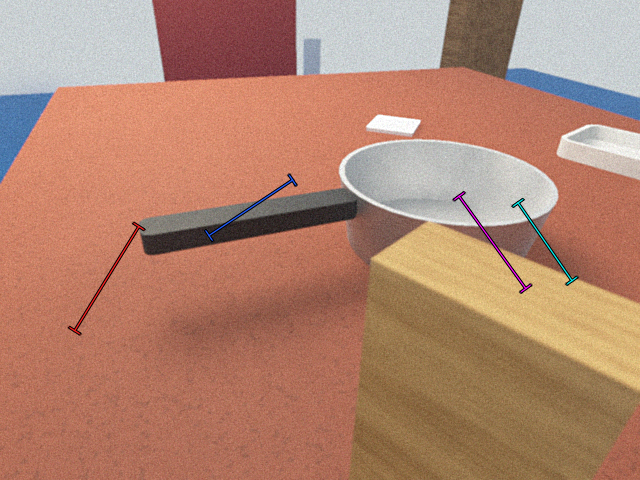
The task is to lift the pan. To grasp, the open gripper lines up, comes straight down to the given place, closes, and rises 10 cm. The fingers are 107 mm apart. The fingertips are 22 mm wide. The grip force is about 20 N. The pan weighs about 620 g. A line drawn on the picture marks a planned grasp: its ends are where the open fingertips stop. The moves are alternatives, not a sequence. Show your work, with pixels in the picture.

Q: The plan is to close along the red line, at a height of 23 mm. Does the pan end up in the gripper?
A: Open fingertips: (138, 226) and (74, 330)
Way in: clear.
Between the pads: nothing. They close 8 mm to the side of it.
Answer: No.

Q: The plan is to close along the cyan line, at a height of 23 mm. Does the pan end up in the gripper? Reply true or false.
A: Open fingertips: (571, 280) and (518, 202)
Way in: a finger hits the pan at (523, 162).
Answer: false
